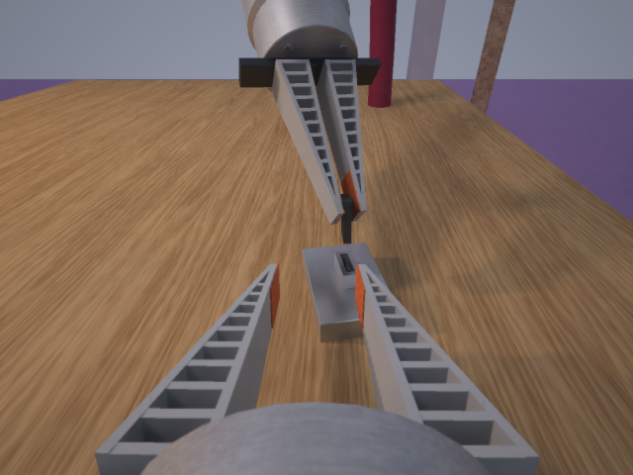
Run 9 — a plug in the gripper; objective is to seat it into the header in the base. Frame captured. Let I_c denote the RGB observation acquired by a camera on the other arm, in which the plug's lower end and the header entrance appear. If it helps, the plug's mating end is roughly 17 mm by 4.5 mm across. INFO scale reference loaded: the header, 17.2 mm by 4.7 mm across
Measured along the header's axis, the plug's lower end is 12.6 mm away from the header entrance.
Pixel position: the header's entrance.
(347, 262)
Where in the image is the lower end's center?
(346, 238)
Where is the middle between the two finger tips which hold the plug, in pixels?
(347, 217)
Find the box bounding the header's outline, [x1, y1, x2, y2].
[339, 253, 355, 272]
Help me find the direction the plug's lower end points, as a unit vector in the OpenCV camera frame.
[0.04, 0.94, 0.33]
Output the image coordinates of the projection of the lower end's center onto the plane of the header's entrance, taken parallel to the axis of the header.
(345, 256)
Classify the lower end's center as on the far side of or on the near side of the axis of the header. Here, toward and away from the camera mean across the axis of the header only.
Far side
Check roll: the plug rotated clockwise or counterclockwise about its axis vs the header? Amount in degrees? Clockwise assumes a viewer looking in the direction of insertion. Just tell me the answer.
10° clockwise
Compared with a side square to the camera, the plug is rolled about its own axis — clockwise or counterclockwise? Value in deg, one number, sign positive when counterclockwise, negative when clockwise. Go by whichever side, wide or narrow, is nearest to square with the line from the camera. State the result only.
4
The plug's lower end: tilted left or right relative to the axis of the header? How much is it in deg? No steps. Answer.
3° right
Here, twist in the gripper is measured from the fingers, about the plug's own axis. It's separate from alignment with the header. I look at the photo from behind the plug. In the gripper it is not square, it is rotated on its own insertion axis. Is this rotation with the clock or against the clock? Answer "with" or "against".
with
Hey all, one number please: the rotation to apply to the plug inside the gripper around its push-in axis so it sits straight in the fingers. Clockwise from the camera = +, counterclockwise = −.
-18°
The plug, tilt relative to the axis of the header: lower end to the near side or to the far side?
Near side
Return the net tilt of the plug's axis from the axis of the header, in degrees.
15
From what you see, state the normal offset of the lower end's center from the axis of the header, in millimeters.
5.7
